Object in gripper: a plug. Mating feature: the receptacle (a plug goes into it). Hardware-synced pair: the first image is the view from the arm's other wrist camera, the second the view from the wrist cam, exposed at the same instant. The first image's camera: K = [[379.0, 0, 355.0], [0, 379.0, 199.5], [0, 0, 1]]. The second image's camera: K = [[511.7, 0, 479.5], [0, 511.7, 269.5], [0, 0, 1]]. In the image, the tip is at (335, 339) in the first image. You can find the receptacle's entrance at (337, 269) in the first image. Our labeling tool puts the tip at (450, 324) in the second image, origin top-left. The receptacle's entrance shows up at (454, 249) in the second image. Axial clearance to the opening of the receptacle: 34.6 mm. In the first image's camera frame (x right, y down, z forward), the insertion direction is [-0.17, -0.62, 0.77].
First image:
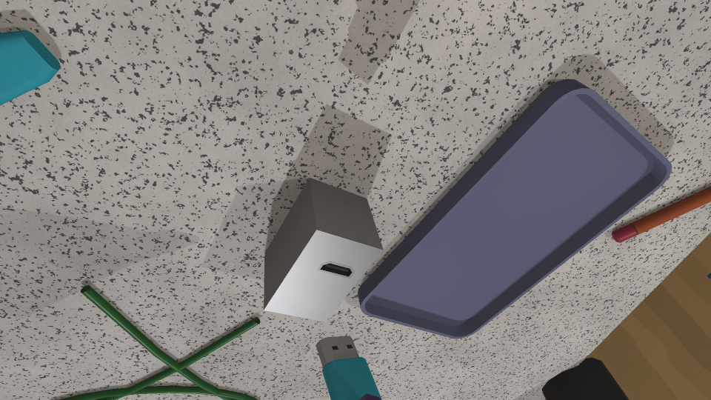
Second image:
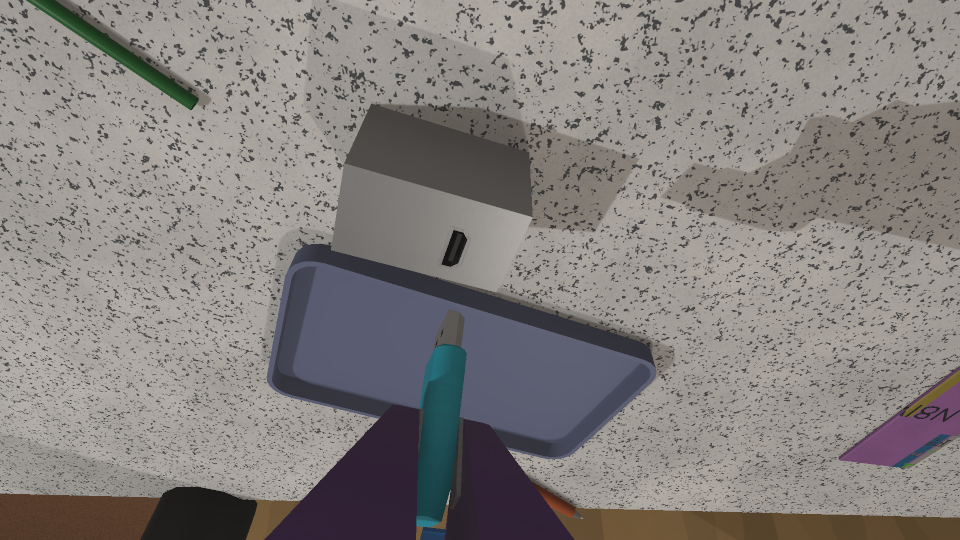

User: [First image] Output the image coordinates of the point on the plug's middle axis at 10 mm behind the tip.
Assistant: (345, 366)
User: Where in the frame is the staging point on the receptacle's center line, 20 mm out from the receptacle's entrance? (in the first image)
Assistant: (344, 308)
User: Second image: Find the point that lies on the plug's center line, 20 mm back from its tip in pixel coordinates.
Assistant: (439, 405)
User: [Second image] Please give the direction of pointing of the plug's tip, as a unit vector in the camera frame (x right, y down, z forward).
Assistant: [0.09, -0.82, 0.57]
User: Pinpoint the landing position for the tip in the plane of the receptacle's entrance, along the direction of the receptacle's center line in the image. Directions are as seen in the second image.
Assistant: (461, 234)
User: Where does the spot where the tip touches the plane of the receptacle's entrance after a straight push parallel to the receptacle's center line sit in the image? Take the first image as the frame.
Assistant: (324, 266)
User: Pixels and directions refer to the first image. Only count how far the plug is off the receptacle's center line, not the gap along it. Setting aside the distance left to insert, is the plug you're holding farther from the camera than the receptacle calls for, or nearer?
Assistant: Nearer
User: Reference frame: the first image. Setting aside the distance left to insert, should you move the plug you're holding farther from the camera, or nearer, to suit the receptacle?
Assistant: Farther
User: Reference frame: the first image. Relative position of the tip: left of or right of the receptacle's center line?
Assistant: Left
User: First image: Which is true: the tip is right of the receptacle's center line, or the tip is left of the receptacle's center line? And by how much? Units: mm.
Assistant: 5.1 mm left
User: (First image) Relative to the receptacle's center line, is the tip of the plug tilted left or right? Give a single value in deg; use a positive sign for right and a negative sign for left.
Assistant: -11
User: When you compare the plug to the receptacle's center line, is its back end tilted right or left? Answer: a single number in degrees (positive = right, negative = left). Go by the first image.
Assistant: 11
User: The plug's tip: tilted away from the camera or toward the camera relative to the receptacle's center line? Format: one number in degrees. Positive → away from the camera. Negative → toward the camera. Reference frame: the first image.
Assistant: -6
